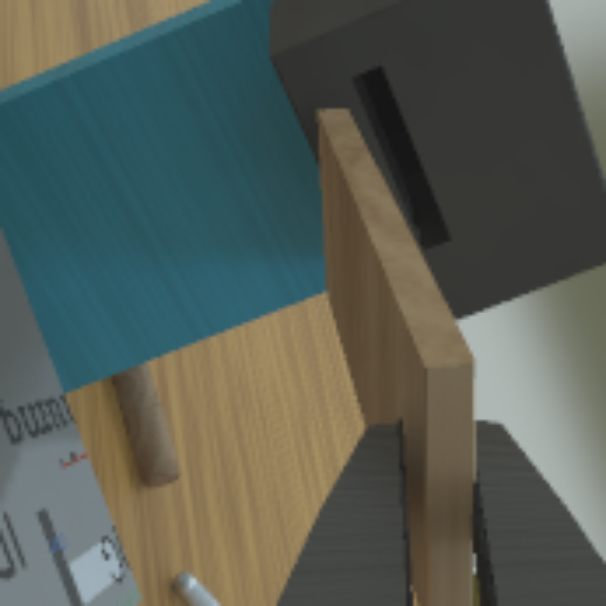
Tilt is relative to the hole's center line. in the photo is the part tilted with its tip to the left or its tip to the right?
left
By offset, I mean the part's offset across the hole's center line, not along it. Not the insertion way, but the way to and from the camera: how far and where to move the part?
5 mm closer to the camera
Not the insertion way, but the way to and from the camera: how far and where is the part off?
5 mm too far from the camera
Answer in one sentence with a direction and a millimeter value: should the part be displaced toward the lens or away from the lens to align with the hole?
It should be displaced 5 mm toward the lens.
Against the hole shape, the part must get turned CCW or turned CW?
CCW
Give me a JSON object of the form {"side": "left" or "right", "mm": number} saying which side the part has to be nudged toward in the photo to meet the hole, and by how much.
{"side": "right", "mm": 14}
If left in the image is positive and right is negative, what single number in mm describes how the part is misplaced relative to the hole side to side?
+14 mm
